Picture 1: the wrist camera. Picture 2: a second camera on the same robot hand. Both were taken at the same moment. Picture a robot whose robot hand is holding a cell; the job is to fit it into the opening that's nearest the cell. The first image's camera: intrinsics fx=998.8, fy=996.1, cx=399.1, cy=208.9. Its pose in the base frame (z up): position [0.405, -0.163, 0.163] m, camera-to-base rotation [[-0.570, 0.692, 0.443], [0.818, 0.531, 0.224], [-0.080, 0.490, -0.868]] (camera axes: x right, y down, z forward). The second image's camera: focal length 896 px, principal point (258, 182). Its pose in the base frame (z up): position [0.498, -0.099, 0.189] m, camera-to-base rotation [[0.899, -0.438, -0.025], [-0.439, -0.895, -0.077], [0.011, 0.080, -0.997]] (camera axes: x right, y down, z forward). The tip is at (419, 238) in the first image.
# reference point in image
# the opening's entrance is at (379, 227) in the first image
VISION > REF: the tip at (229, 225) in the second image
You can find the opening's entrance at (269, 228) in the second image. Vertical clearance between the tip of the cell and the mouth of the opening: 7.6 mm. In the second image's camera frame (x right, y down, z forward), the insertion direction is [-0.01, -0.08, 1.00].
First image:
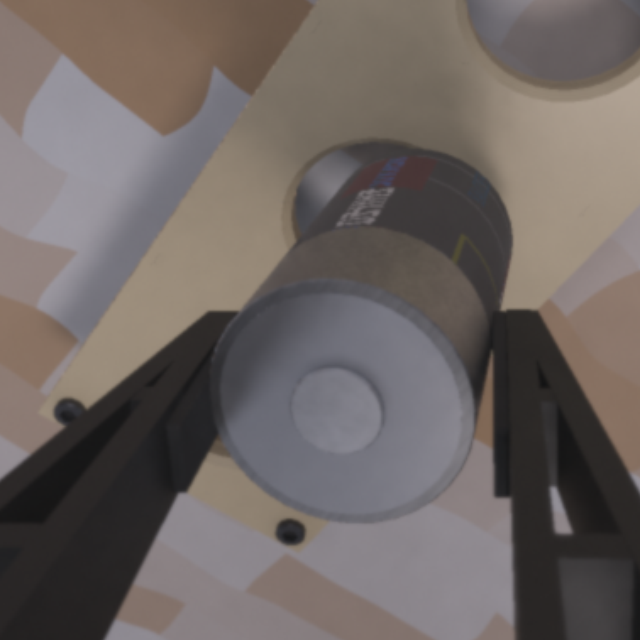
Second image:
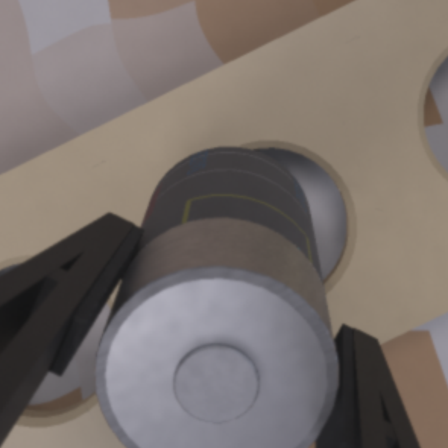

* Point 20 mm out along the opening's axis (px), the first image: (367, 287)
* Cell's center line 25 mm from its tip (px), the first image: (393, 292)
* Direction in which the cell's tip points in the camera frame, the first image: [0.18, -0.31, 0.94]
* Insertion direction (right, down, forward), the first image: [0.08, -0.49, 0.87]
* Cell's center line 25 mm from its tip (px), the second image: (225, 275)
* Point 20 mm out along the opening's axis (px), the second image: (271, 242)
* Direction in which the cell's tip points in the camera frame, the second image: [0.00, -0.29, 0.96]
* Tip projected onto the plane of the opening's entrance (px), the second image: (229, 221)
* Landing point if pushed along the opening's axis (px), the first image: (422, 217)
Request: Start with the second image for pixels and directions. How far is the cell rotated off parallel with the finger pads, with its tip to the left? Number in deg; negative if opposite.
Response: 5
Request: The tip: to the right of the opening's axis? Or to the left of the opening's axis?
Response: Left
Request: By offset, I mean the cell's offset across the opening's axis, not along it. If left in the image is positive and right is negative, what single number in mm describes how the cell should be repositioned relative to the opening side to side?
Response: -8 mm
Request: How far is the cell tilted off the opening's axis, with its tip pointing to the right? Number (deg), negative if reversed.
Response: 0
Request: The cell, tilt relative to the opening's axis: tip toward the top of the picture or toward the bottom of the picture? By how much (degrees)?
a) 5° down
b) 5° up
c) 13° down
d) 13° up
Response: d
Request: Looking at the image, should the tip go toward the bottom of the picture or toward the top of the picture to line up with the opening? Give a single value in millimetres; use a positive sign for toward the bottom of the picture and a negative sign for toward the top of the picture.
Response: 2
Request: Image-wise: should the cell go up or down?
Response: Down
